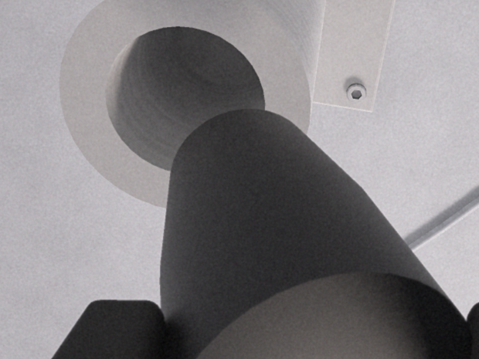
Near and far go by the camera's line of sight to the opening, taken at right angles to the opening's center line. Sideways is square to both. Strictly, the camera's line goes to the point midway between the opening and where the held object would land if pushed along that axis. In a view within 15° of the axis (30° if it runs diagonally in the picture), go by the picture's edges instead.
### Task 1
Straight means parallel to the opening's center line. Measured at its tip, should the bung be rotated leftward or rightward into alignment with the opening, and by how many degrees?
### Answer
Rightward, 17°
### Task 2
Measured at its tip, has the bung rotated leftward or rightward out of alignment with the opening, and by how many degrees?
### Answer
Leftward, 17°
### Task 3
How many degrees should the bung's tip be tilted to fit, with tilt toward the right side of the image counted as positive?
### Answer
17°
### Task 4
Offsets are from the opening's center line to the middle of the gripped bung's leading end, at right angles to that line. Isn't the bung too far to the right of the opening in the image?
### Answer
Yes
